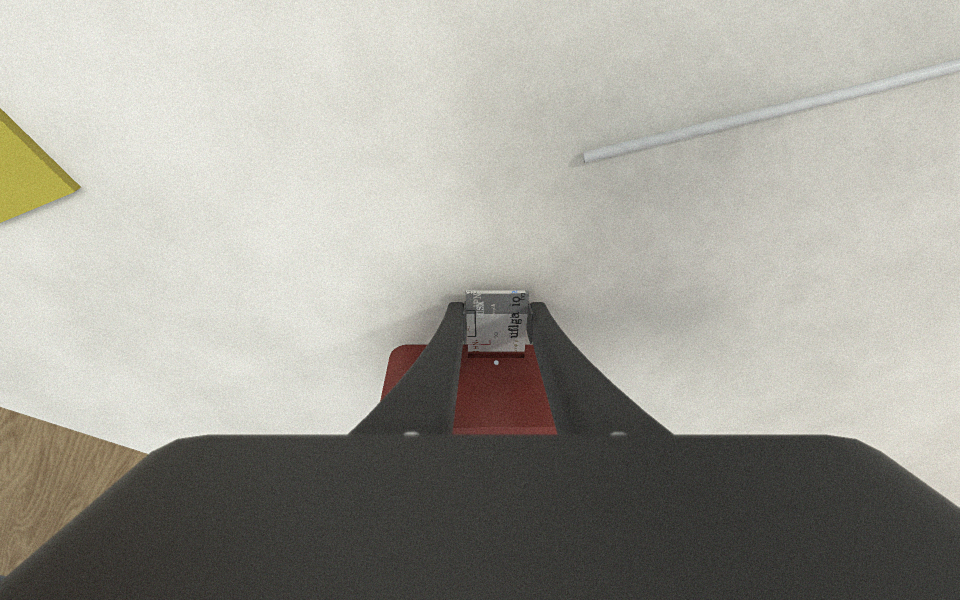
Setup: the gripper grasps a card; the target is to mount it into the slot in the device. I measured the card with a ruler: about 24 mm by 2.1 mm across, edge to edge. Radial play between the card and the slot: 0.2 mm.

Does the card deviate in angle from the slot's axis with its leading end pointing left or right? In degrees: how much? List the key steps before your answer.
Leading end at (496, 349)
30 mm back along its center line: (497, 295)
If it were straight, that would be at (497, 295)
The difference has a component of 0.6 px left
At about 2.62 px/mm, that's 0.6 / 2.62 = 0.2 mm
Its tail end leans asin(0.2 / 30) = 0° that way
So: 0 degrees
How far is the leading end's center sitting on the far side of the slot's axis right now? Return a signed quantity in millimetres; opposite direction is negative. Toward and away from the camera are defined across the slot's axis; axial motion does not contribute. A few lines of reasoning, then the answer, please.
Leading end at (496, 349), slot at (496, 355)
Gap along the axis ≈ 3.6 mm
Pushed straight in, it lands at (496, 355)
Its miss has a component of 0.2 px away from the camera
Scale that way ≈ 1.71 px/mm
Offset = 0.2 / 1.71 = 0.1 mm
So: 0.1
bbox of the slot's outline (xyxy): [467, 353, 524, 358]
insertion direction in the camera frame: [0.00, 0.74, 0.67]
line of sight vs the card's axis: 43 degrees
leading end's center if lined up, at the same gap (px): (496, 350)
